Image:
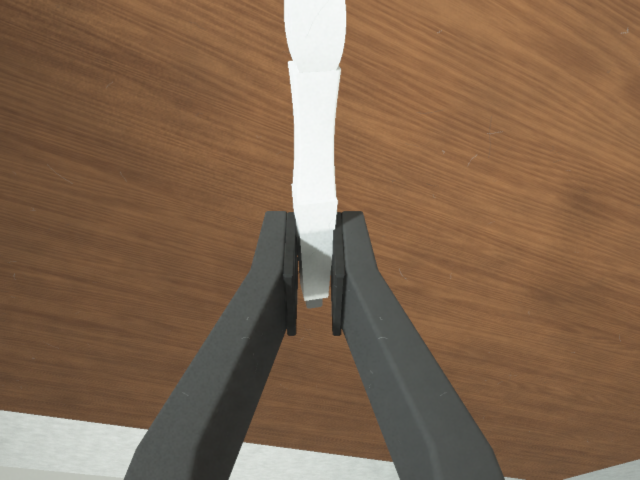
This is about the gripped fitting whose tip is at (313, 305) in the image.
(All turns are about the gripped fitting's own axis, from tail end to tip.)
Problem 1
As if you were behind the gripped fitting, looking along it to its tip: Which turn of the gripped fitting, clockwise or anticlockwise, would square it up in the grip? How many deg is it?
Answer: 11.3° clockwise
